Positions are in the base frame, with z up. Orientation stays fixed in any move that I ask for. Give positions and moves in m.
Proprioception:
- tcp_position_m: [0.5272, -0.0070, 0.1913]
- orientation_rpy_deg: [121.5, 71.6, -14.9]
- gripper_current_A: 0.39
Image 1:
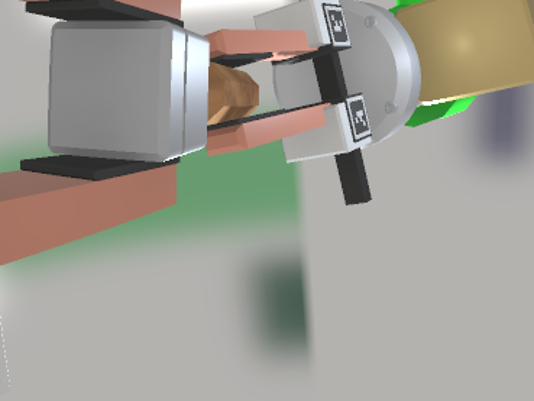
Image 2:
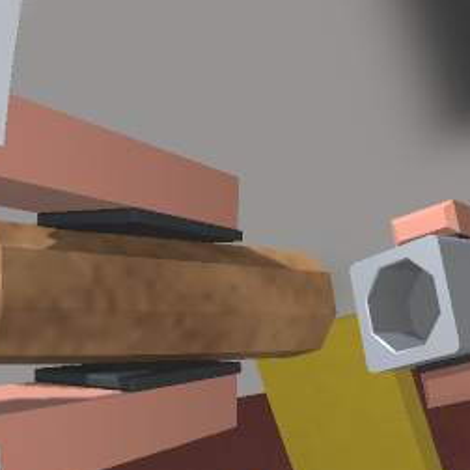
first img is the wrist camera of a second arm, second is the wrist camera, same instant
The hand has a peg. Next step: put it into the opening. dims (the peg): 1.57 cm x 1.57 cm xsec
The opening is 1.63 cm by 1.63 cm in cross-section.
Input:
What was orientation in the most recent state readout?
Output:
[121.5, 71.6, -14.9]
